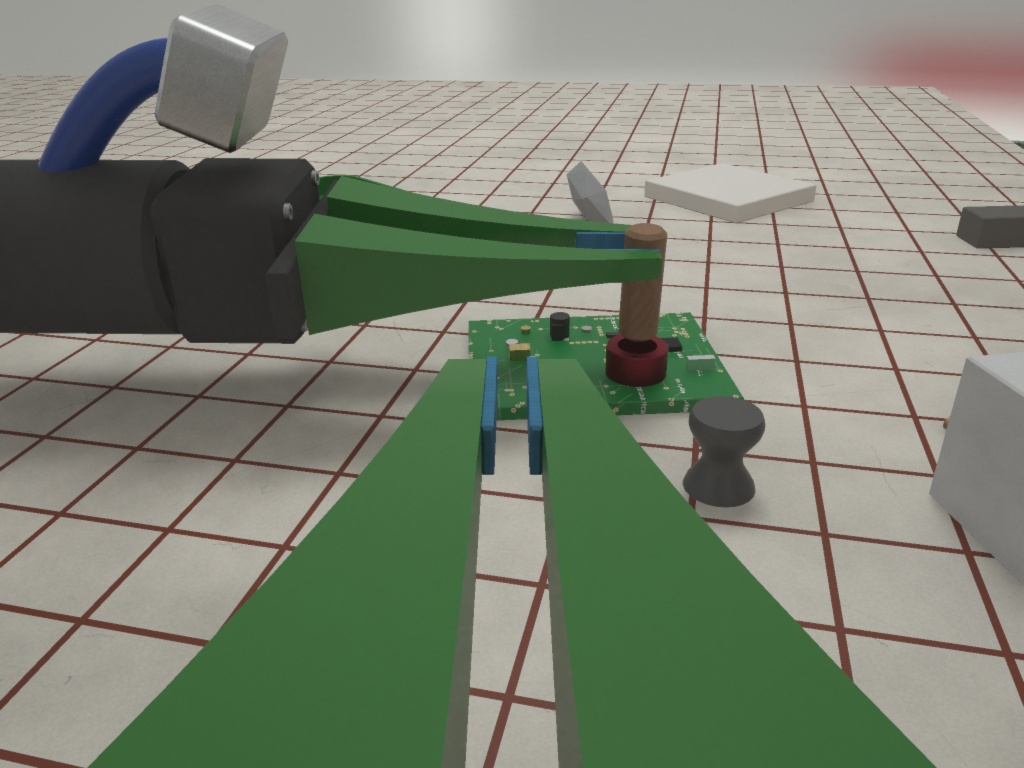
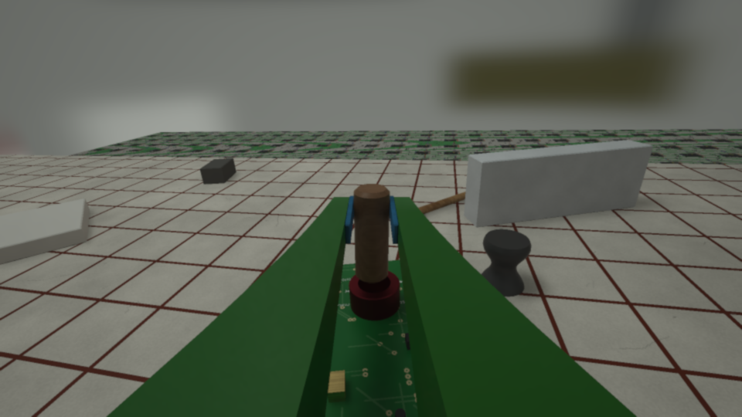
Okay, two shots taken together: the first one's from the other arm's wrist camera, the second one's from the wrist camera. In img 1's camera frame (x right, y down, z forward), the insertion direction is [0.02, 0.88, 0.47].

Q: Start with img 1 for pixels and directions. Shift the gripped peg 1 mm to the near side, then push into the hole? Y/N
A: No. Tilt the gripped peg's upper end 2° to the far side, pivoting on its bottom. Then make that move, and slide it straight in.
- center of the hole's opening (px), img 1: [637, 345]
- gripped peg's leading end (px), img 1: [637, 334]
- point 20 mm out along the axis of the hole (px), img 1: [640, 290]
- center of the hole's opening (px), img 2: [374, 282]
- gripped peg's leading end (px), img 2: [371, 275]
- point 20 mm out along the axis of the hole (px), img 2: [372, 239]
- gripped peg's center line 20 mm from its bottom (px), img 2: [371, 231]
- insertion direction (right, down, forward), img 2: [0.04, 0.92, 0.40]
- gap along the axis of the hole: 4 mm
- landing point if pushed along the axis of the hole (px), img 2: [372, 282]
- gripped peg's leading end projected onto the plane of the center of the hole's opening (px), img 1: [637, 343]
